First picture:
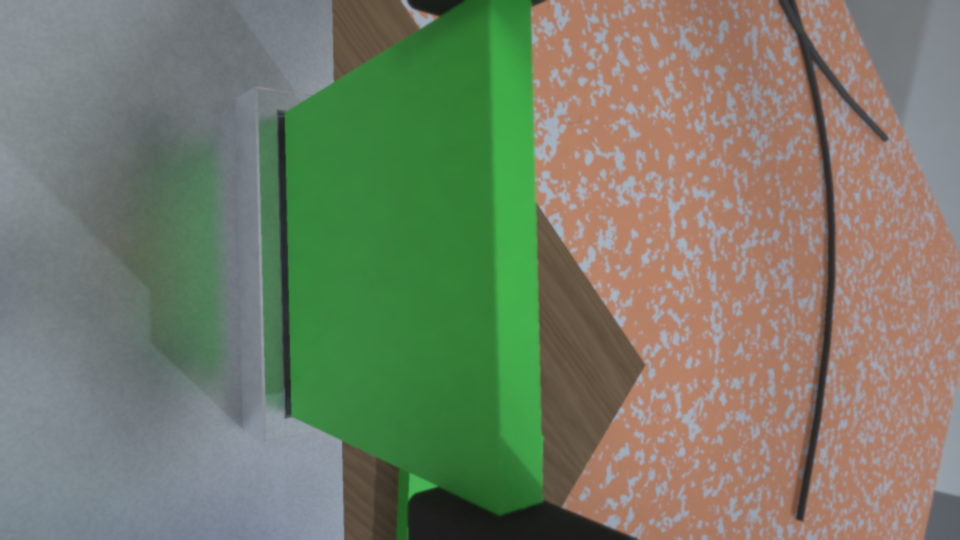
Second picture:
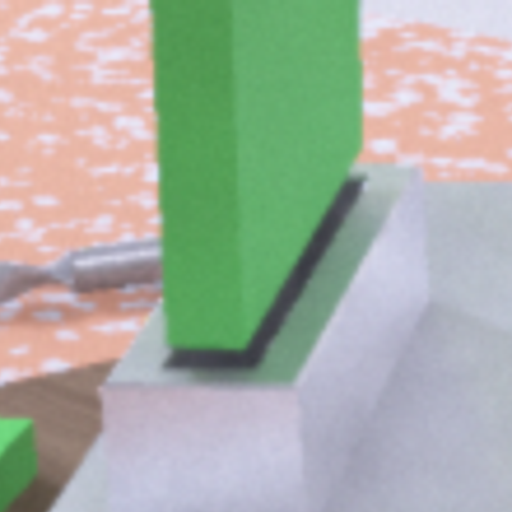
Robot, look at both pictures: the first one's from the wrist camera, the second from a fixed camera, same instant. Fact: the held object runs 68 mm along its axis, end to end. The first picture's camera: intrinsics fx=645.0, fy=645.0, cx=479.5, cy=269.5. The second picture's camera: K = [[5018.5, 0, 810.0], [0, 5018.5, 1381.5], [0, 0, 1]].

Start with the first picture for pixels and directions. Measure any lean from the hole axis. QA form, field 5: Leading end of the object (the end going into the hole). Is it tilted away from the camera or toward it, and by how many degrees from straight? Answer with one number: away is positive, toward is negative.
2°
